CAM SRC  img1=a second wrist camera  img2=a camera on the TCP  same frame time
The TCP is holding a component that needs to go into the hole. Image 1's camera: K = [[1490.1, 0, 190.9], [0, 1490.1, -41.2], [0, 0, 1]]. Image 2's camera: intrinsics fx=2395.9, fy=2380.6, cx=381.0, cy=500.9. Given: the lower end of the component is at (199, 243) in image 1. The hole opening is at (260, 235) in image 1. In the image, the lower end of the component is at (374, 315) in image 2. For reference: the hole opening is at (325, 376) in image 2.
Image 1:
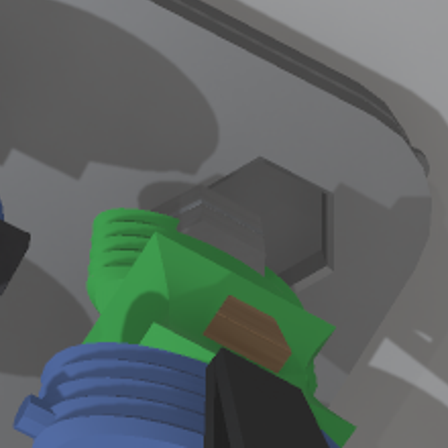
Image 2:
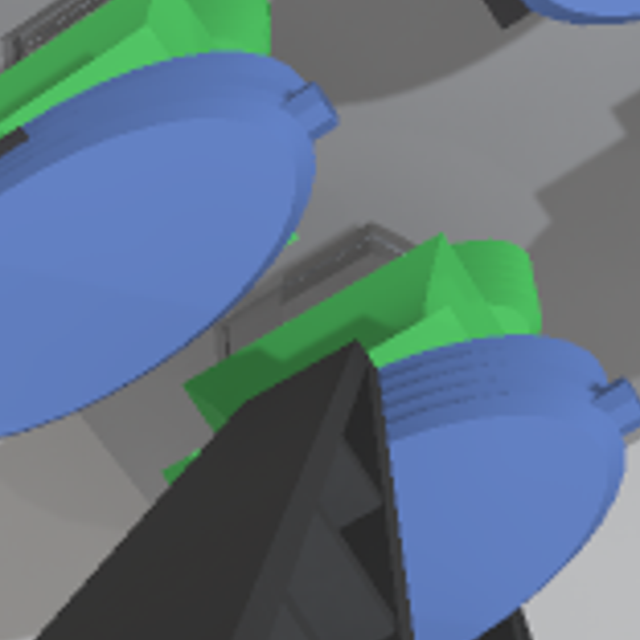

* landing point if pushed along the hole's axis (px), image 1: (198, 233)
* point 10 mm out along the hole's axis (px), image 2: (327, 419)
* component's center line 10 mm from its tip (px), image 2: (374, 351)
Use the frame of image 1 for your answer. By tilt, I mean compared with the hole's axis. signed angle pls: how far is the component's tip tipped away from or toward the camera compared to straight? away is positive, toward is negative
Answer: -3°
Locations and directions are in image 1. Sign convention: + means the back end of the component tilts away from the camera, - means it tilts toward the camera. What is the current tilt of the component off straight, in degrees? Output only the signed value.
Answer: +3
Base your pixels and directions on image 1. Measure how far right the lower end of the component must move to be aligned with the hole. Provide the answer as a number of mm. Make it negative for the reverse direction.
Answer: 8.0
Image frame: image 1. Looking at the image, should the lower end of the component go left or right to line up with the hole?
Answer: right
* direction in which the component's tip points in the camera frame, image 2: [0.00, -0.37, 0.93]
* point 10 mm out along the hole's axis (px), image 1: (267, 270)
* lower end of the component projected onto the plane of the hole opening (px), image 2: (373, 303)
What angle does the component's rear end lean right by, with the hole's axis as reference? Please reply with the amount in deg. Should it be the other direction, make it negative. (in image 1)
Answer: -2
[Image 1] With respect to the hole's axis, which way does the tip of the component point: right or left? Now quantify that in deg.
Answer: right, 2°
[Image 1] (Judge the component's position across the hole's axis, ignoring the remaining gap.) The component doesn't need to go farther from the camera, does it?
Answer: Yes, it does.
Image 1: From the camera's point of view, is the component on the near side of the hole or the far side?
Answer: The near side.
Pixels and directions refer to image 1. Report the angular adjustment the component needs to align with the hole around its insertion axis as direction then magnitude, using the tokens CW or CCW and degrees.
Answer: CCW 2
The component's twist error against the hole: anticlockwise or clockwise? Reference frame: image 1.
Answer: The twist error is clockwise.
